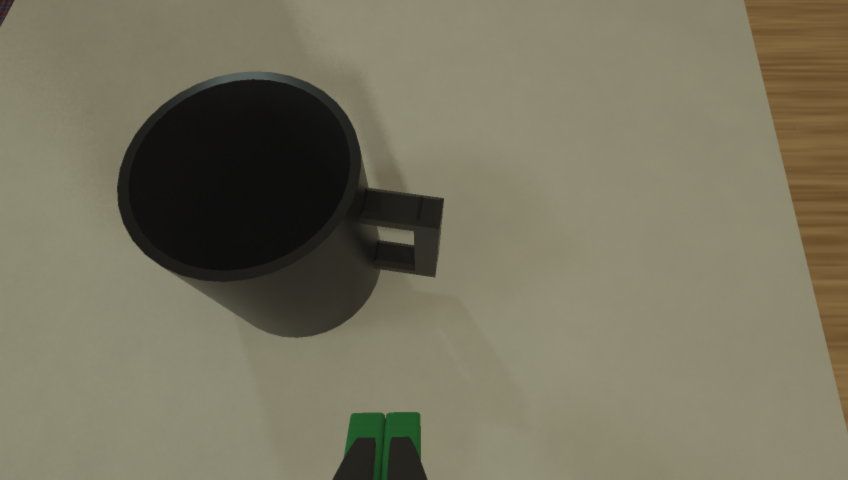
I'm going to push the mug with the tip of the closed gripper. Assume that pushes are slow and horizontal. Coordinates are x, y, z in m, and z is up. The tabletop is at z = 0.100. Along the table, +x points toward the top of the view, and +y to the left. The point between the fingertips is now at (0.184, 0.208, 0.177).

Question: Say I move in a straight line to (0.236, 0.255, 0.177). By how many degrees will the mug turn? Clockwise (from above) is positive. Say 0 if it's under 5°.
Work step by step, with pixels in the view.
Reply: The push goes from (386, 433) to (247, 260).
In the view, it goes mostly up.
The center of mass is at (296, 230). Projected to the push's height, it's at (269, 186).
The push's line passes left of the center of mass.
Pushing up, left of the center of mass, turns it clockwise.
Answer: 17

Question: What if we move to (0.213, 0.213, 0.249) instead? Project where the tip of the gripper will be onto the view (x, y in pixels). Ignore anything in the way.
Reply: (330, 246)

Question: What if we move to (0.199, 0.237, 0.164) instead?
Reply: (299, 384)

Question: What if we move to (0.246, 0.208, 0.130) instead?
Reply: (398, 277)
